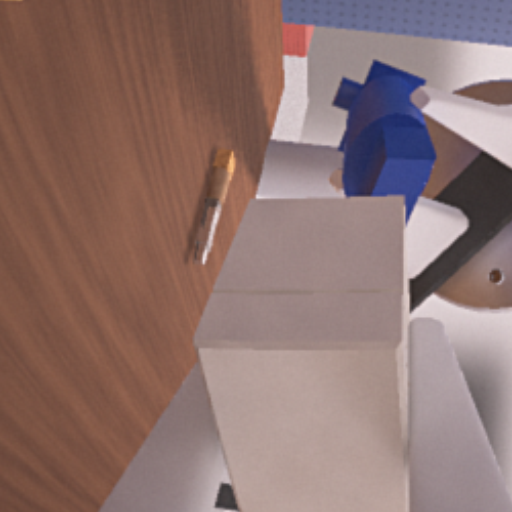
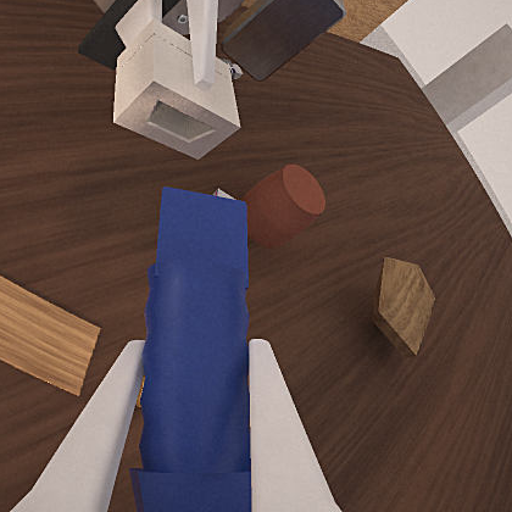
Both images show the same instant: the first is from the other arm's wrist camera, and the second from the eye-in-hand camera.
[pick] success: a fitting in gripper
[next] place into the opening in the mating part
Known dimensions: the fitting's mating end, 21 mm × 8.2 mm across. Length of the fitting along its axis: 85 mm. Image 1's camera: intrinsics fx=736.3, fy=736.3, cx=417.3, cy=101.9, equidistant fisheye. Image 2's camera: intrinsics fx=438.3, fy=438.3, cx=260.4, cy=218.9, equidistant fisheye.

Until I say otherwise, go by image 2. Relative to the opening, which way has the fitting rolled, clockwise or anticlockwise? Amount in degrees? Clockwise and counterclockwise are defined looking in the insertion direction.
Anticlockwise, 25°
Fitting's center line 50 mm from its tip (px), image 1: (382, 127)

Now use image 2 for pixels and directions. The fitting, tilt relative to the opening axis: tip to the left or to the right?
Right

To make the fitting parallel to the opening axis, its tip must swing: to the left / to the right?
Left
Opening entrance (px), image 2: (178, 124)
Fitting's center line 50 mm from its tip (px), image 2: (196, 412)
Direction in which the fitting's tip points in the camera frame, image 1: [0.08, 0.23, -0.97]
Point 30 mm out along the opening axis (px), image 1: (352, 203)
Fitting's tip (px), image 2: (200, 202)
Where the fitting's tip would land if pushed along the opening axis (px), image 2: (191, 110)
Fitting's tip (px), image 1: (392, 203)

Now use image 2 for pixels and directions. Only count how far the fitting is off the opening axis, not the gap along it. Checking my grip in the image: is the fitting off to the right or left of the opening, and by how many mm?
Right, 4 mm

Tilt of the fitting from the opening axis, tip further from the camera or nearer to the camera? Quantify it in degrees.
Further, 1°
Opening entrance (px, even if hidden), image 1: (337, 304)

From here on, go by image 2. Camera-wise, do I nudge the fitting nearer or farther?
farther

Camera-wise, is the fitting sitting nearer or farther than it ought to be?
nearer
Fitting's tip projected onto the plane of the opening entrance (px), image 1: (387, 307)
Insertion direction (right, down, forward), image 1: [0.01, 0.34, -0.94]

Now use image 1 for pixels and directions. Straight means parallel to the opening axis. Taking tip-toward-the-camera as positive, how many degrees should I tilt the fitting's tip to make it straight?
-7 degrees

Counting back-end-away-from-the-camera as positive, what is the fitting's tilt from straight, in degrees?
7 degrees

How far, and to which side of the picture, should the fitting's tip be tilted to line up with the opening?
3° to the left
